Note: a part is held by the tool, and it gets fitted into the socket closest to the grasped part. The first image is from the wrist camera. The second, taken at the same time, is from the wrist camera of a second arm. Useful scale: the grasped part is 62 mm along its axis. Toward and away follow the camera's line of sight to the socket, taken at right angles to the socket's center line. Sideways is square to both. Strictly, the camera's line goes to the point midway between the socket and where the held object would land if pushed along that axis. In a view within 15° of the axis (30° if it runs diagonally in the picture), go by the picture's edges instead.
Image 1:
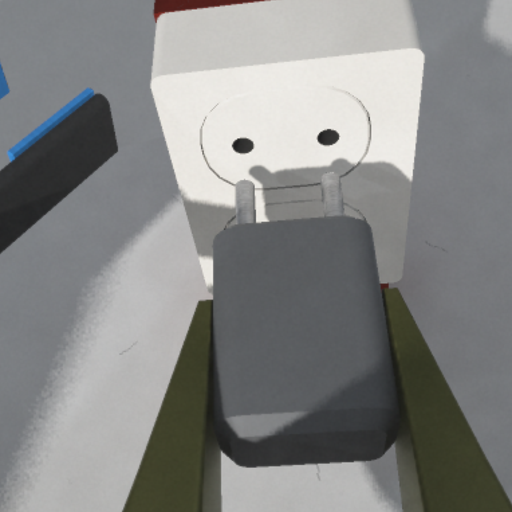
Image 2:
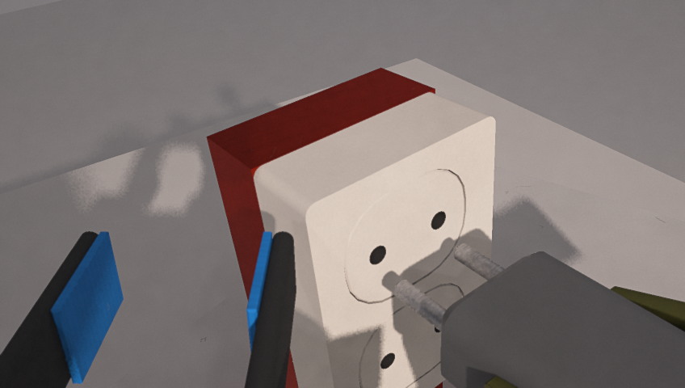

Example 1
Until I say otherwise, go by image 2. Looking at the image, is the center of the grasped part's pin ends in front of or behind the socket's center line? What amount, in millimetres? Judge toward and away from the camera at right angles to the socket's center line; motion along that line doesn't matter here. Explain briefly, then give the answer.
Image 2: tip at [430, 268], socket at [409, 237]
Image 1: tip at [287, 180], socket at [285, 141]
Let g be the gap along the axis, d the offset away from image 2's camera, and s the offset downward in image 2
s ≈ 3.2 mm
In image 2 it looks 7.9 mm out along the axis: 0.79 g + 0.61 d - 0.01 s = 7.9
In image 1 it looks -0.1 mm across the axis (right is positive): 0.65 d - 0.76 s = -0.1
Solving: g = 7.3 mm, d = 3.6 mm
Answer: Behind, 3.6 mm

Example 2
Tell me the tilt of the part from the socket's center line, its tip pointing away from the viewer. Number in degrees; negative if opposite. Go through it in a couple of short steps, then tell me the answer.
If it were straight, the part would be seen about 55° from end-on
It's seen about 57° from end-on
Its rear end leans 57 - 55 = 2° away from the viewer, so its tip points toward the viewer
Answer: -2

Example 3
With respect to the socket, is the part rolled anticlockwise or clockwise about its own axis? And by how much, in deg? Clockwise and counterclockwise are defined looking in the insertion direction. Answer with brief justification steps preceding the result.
Across its tip, its midline runs from [392, 291] to [465, 246]
Matched to the socket, that would run from [392, 292] to [465, 246]
So it's rolled about 1° clockwise
Answer: Clockwise, 1 degree

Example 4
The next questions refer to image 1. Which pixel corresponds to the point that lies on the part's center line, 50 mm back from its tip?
[303, 385]

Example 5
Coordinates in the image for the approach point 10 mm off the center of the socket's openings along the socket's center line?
[287, 174]

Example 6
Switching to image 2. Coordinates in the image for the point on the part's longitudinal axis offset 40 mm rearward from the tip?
[579, 372]

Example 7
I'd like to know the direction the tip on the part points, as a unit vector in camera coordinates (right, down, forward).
[-0.61, -0.41, 0.67]

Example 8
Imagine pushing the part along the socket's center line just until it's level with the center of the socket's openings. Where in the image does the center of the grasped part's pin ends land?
[409, 253]

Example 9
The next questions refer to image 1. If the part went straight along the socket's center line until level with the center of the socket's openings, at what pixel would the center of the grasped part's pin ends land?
[285, 157]
